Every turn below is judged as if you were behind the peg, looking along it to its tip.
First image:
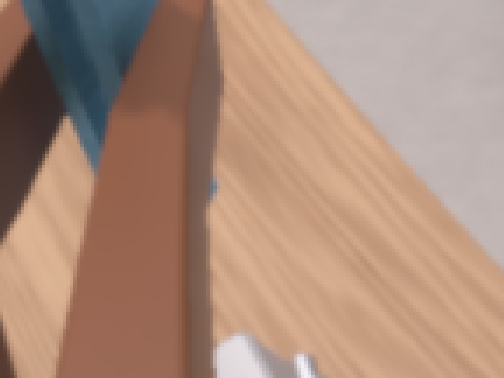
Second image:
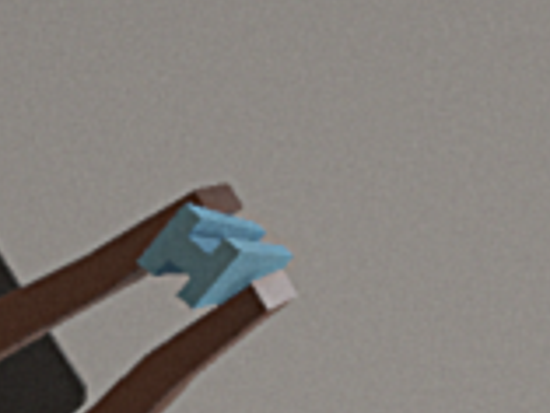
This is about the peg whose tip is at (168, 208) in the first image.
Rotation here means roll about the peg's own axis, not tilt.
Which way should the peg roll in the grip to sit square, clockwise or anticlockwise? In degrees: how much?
Anticlockwise, 17 degrees
